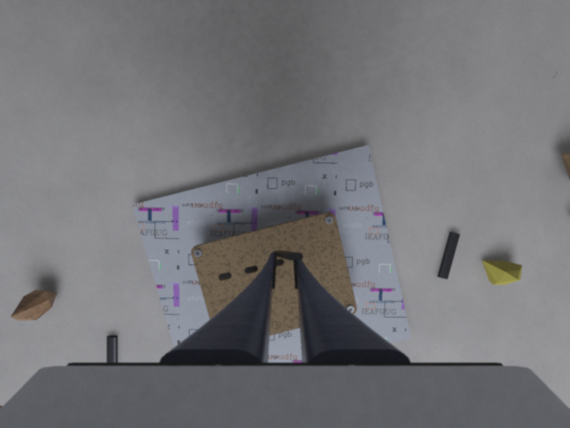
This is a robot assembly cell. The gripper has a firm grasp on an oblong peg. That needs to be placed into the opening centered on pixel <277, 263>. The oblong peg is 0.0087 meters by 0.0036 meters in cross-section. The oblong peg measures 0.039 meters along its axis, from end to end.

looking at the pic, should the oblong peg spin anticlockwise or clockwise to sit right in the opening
anticlockwise

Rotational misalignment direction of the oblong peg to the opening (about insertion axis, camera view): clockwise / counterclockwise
clockwise

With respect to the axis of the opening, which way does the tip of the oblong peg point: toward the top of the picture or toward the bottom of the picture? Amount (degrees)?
10 deg down

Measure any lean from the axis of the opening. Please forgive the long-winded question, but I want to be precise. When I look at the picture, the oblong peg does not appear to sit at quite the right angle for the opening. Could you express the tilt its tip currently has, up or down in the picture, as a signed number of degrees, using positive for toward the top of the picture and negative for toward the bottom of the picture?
-10°

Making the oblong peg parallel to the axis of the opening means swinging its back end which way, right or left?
Left

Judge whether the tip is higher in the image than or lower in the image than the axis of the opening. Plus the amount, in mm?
12.0 mm higher

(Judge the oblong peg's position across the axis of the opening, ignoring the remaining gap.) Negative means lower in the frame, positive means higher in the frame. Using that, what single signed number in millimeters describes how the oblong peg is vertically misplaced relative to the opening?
+12.0 mm
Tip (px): (279, 253)
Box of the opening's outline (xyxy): [270, 258, 284, 267]
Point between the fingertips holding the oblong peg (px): (284, 254)
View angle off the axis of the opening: 15 deg
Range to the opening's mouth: 18.9 cm
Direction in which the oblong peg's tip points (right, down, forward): [-0.22, 0.11, 0.97]

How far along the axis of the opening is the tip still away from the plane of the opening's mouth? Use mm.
Can't tell exactly at this size: about 9 to 29 mm. A closer look would help.
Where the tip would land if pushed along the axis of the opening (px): (279, 246)
